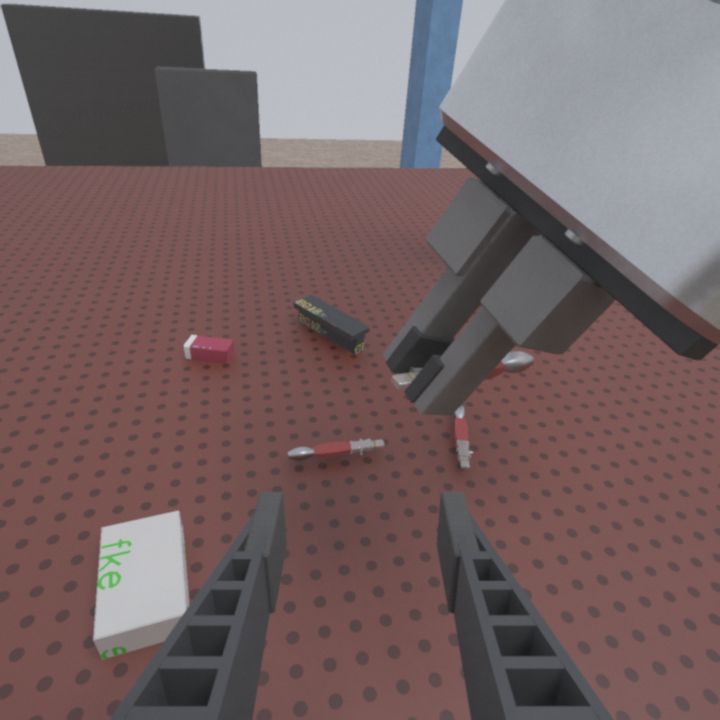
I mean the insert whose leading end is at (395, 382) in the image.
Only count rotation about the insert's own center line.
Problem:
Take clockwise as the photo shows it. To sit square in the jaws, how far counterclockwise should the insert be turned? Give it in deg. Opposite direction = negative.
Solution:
-12
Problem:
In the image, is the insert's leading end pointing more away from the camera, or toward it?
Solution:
Toward
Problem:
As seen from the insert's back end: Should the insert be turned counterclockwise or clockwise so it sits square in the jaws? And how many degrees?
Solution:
Counterclockwise, 12°
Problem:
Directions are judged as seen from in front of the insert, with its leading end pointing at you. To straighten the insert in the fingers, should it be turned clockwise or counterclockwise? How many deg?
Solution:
Clockwise, 12°
